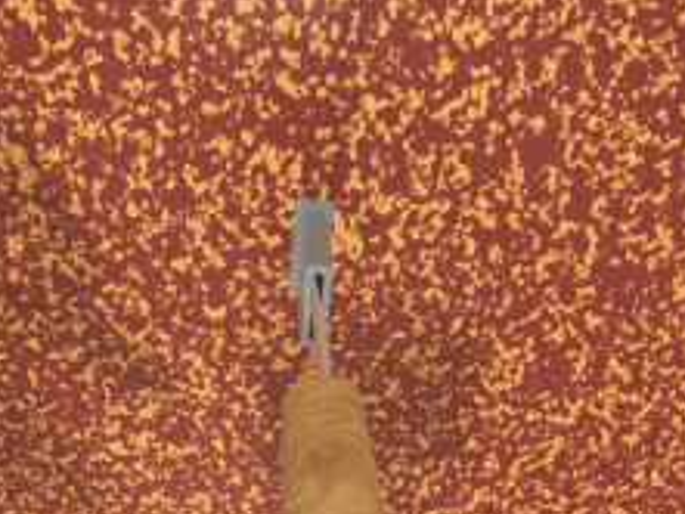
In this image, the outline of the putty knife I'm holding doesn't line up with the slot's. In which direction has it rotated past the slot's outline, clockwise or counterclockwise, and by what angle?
Counterclockwise, 19.1°.
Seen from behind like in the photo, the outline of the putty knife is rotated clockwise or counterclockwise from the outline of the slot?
counterclockwise
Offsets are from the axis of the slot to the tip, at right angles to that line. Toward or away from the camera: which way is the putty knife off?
Toward the camera
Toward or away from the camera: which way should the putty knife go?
Away from the camera
